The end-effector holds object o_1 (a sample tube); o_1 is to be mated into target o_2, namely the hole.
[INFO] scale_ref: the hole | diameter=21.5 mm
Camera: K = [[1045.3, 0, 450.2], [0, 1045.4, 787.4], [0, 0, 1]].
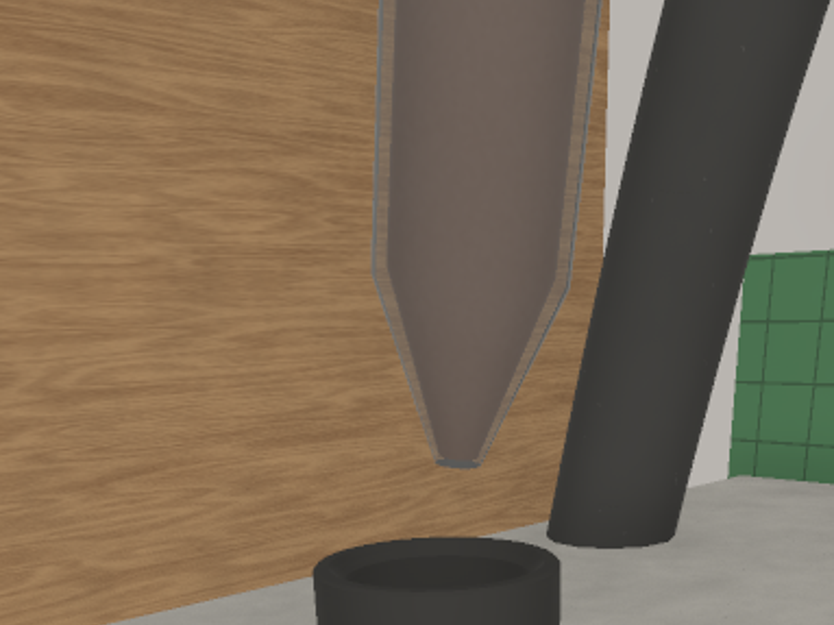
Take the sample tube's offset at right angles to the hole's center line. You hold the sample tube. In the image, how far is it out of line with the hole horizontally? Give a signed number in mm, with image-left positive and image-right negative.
-3 mm
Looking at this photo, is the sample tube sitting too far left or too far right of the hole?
It's sitting too far right.
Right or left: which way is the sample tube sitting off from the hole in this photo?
right
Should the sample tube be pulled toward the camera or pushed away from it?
pushed
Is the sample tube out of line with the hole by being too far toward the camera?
Yes
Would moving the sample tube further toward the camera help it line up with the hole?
No
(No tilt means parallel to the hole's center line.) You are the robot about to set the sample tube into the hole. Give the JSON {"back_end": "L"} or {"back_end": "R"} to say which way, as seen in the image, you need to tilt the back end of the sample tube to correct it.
{"back_end": "L"}
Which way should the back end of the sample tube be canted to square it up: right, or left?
It should be canted left.
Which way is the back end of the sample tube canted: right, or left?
It's canted right.
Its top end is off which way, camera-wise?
Toward the camera.
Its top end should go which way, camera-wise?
Away from the camera.
